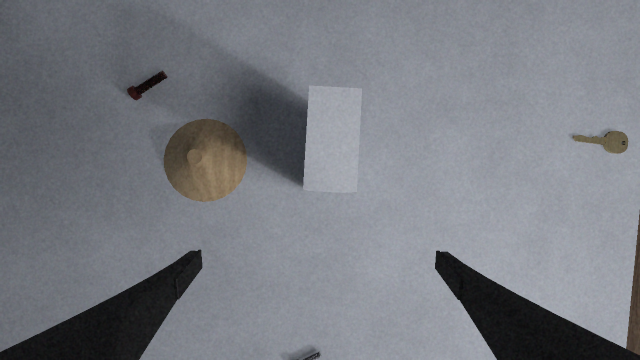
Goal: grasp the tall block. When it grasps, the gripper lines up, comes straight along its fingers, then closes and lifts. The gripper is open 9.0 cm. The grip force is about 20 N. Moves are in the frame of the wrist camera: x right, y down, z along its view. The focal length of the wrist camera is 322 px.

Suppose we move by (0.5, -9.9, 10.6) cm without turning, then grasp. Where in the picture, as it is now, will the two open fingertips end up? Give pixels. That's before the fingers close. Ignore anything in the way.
(263, 83) and (389, 84)

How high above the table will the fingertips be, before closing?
7.5 cm

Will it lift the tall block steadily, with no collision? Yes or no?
Yes

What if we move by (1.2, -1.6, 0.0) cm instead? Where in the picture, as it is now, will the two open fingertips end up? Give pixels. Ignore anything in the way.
(232, 218) and (465, 218)

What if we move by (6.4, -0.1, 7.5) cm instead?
(349, 227) and (494, 227)
